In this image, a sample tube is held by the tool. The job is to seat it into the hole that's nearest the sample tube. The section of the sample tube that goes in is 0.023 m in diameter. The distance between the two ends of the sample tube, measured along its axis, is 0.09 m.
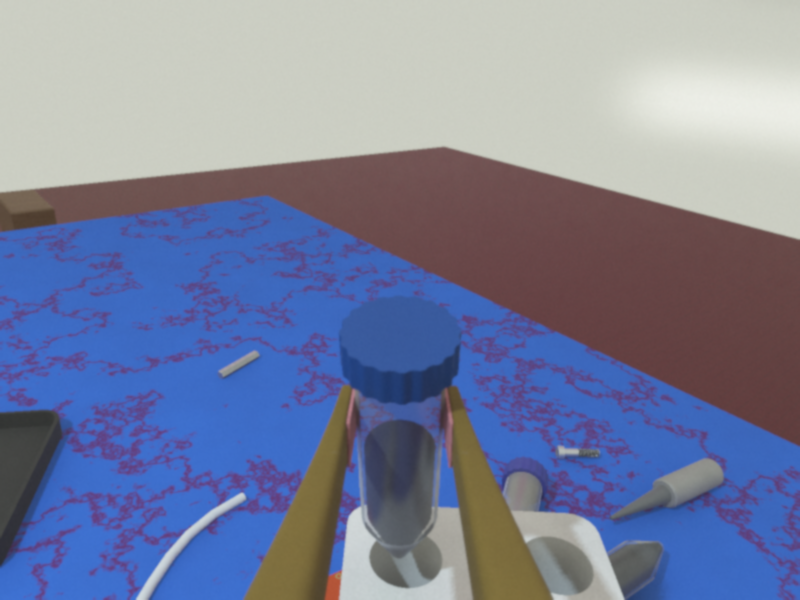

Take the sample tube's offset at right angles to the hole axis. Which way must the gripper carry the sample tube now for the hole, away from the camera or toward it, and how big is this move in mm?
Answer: Toward the camera, 1 mm.
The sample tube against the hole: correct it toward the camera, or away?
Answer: toward the camera
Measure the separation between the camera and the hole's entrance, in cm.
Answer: 21.4 cm
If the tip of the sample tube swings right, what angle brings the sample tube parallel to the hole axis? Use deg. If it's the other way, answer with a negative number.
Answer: -2
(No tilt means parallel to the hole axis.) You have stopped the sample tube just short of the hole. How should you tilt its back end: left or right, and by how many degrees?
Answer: Right, 2°
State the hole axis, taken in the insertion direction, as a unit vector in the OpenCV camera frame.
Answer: [-0.06, 0.91, 0.41]
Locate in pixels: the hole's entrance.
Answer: (405, 557)
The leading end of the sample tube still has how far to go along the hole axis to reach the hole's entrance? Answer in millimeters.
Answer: 2 mm
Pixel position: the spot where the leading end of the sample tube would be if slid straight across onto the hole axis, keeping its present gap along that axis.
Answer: (406, 552)
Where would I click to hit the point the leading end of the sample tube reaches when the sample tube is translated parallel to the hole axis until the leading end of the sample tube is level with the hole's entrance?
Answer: (398, 554)
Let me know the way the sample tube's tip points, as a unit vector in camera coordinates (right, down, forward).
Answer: [0.00, 0.81, 0.59]
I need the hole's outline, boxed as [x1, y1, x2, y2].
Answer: [369, 529, 442, 588]
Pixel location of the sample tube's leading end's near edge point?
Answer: (398, 558)
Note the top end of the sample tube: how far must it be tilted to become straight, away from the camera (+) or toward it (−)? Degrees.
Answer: 12°
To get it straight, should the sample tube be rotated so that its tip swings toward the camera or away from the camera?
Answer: Toward the camera
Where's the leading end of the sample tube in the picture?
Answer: (399, 550)
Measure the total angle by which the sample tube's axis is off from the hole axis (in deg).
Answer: 12°
